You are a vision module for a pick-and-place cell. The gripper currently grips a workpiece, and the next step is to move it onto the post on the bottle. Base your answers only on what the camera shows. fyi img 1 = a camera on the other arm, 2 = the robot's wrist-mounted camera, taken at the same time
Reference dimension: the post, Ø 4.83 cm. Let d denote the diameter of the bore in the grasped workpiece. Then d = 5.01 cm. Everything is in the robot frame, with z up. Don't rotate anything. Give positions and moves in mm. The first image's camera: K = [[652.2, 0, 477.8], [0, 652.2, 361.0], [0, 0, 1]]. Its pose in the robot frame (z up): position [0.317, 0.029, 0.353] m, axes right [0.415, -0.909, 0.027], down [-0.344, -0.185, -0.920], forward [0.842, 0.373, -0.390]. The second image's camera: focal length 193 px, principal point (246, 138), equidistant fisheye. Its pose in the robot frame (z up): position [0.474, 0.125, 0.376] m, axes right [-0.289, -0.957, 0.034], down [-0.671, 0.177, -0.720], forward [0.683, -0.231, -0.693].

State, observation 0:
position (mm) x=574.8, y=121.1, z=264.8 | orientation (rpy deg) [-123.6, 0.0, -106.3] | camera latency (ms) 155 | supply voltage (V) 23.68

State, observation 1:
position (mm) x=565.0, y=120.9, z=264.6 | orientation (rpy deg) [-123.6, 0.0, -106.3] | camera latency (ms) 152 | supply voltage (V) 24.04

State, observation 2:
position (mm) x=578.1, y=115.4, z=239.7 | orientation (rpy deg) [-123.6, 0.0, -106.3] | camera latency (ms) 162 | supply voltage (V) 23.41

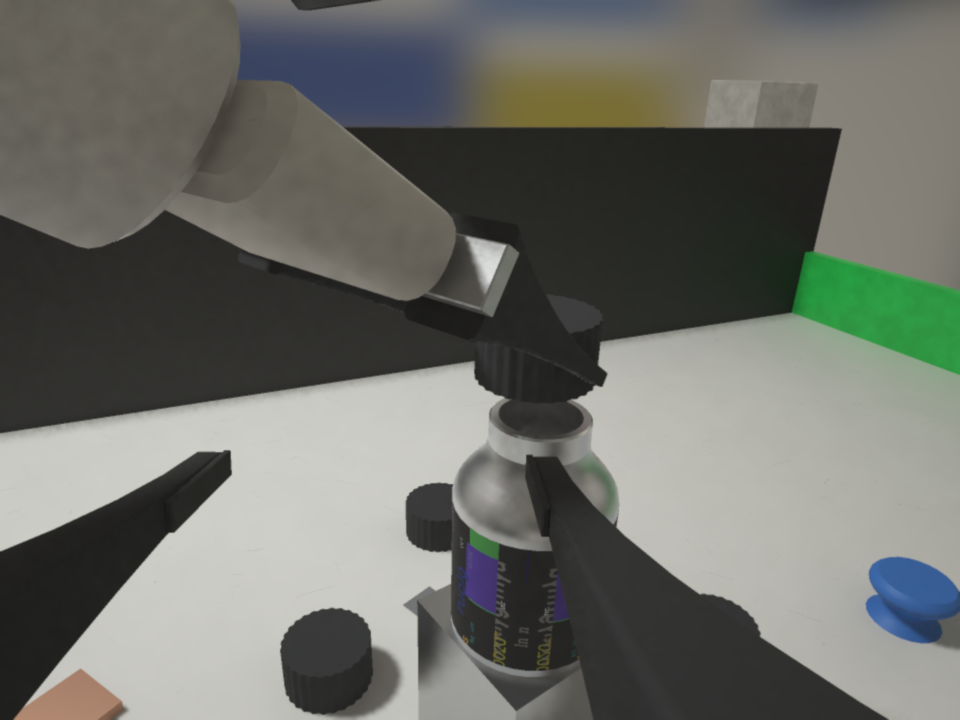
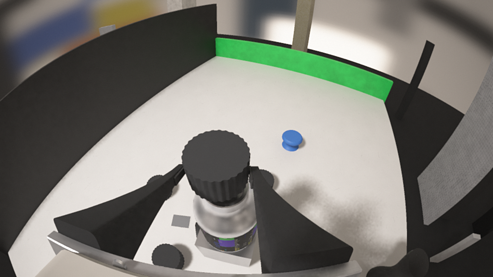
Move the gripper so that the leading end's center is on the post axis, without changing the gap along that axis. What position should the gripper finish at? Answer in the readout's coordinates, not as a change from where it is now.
x=576.8, y=110.8, z=239.7

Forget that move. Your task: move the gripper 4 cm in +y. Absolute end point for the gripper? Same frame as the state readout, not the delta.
x=578.1, y=155.4, z=239.7
